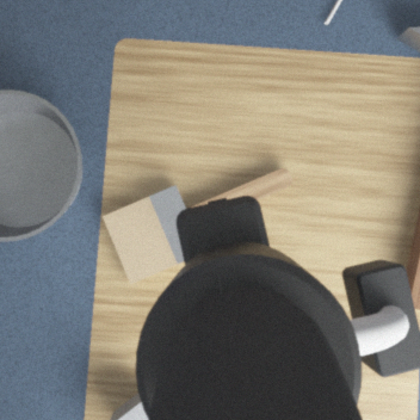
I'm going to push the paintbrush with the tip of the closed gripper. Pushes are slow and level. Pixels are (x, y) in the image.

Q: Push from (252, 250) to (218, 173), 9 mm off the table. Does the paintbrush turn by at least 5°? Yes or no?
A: Yes
